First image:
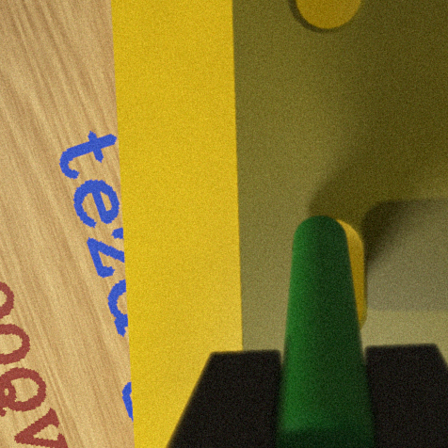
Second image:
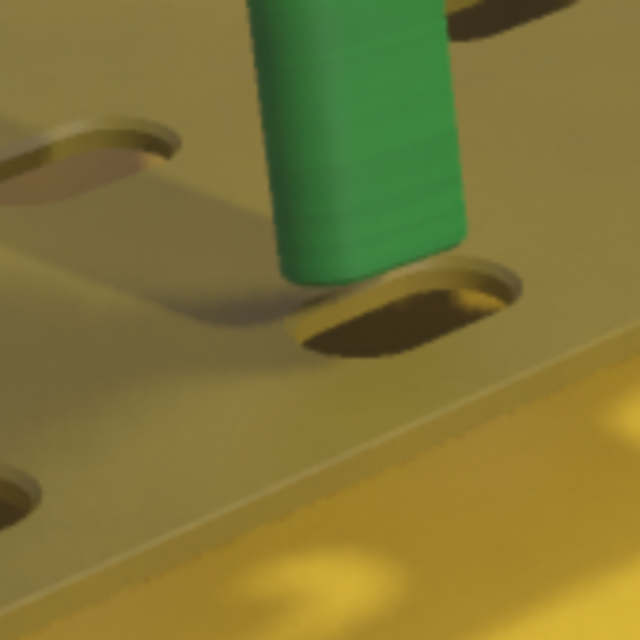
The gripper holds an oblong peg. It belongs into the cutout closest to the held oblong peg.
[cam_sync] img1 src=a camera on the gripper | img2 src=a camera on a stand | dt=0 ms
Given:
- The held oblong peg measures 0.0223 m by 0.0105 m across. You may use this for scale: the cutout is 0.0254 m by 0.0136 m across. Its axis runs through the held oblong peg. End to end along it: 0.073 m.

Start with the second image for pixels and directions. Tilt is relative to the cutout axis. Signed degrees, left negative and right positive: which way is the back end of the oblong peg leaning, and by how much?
-5.2°

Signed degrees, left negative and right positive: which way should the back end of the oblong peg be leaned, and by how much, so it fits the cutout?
+5.2°

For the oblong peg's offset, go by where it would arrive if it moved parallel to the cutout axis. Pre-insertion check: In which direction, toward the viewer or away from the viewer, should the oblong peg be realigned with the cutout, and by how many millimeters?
Away from the viewer, 3.1 mm

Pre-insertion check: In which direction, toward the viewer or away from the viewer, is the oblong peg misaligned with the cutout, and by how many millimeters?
Toward the viewer, 3.1 mm

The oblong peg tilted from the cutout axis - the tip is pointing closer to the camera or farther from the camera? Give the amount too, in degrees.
Closer, 10.8 deg

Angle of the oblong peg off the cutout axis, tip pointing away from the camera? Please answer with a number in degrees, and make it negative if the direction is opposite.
-10.8

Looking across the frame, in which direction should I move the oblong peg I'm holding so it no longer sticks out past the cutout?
To the right.

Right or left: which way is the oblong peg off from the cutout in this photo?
It's off to the left.
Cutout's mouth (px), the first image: (329,279)
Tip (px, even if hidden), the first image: (321,268)
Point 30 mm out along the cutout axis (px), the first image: (297,332)
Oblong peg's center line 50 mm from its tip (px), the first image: (325,398)
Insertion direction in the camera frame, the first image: [0.25, -0.15, 0.96]
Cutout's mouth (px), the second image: (404,305)
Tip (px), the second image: (375,260)
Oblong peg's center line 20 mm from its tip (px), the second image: (353,58)
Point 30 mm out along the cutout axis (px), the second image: (399,20)
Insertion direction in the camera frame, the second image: [0.00, 0.84, 0.55]
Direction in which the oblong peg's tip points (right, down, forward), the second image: [0.10, 0.92, 0.38]
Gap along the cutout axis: 6.3 mm
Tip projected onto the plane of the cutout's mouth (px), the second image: (377,319)
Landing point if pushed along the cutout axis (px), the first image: (327,260)
